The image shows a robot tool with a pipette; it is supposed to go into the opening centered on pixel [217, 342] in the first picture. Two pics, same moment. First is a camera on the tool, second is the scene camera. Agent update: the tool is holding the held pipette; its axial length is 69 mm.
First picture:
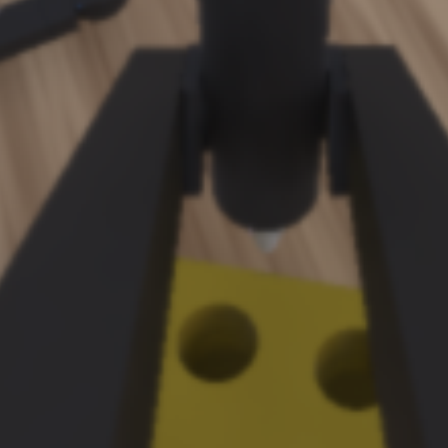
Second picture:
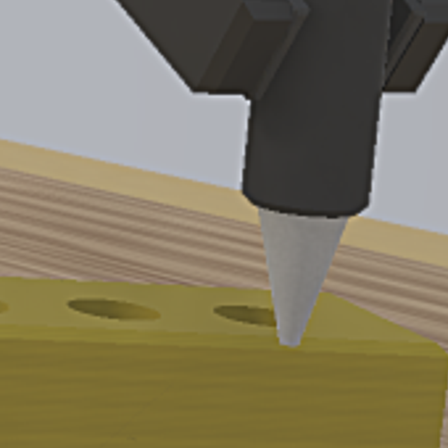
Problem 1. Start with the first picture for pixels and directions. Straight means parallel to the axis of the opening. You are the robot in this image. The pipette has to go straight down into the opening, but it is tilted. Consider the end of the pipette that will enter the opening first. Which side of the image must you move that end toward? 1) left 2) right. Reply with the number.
2
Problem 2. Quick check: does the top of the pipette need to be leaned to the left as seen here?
Yes.
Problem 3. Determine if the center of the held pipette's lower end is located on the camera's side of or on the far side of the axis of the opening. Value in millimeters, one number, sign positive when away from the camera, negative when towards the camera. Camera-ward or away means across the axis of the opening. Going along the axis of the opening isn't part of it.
+13.0
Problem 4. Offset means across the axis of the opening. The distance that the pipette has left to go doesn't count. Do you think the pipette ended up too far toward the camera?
No
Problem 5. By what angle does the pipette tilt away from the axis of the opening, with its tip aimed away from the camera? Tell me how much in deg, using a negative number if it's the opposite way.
-1
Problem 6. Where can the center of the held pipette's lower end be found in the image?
(266, 246)
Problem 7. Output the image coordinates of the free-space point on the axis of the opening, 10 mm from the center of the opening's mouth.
(211, 311)
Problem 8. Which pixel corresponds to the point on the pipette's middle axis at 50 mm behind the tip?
(264, 28)
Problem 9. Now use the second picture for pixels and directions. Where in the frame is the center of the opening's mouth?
(259, 316)
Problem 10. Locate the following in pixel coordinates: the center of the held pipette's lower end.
(288, 343)
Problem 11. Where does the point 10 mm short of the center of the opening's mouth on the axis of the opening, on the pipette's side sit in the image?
(270, 235)
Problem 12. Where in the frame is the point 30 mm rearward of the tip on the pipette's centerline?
(316, 85)
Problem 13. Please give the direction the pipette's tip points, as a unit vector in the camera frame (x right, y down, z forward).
[-0.07, 0.99, 0.15]
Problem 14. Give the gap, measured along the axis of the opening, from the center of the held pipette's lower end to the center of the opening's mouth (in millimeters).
0.2 mm
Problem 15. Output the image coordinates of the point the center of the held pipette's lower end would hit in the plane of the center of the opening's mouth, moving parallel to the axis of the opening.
(288, 345)
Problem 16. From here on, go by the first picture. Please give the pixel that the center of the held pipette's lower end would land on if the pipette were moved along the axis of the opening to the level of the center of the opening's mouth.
(266, 246)
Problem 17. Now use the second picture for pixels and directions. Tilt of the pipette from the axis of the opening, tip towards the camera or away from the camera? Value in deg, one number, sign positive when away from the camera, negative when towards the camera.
+2
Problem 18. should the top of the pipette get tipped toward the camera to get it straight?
no
